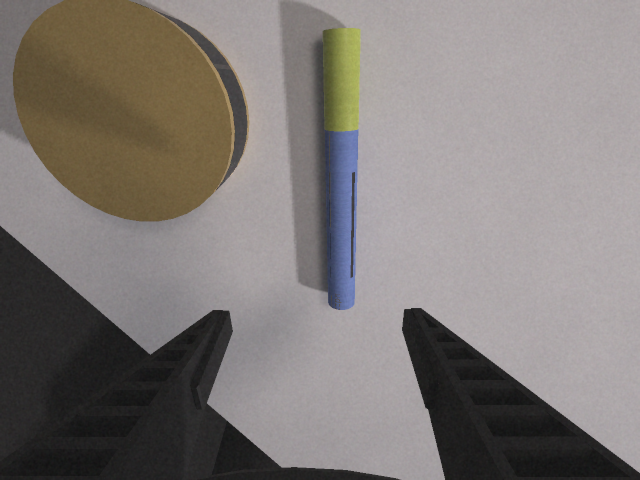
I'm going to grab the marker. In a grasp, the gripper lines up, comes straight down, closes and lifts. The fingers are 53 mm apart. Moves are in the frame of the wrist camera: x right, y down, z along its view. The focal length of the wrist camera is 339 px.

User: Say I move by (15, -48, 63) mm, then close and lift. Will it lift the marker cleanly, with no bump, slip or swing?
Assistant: No.

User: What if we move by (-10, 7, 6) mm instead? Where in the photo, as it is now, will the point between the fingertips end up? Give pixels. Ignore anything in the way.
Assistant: (286, 336)

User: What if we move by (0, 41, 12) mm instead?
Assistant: (315, 430)

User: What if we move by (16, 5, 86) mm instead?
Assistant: (346, 292)

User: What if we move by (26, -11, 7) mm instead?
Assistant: (395, 282)
